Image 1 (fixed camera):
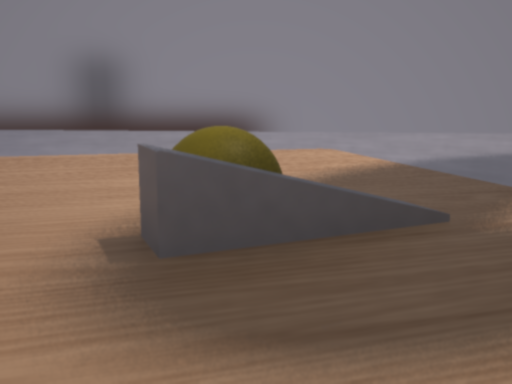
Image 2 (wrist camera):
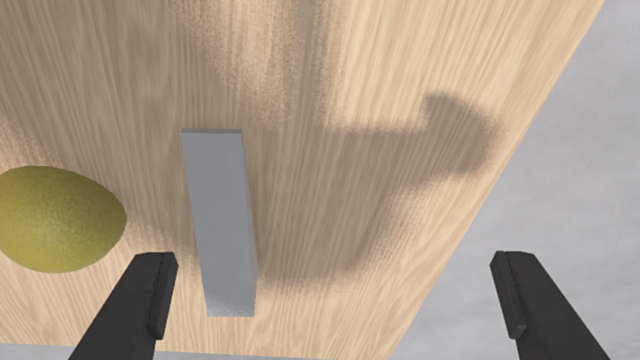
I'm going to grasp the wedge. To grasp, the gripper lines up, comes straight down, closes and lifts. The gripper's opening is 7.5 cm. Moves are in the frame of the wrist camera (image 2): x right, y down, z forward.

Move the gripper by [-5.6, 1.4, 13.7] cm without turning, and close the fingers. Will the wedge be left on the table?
No

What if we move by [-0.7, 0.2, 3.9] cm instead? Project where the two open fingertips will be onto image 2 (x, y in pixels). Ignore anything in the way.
[189, 246] and [427, 245]

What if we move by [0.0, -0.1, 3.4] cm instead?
[208, 237] and [453, 236]

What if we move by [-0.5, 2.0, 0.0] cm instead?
[156, 343] and [471, 342]
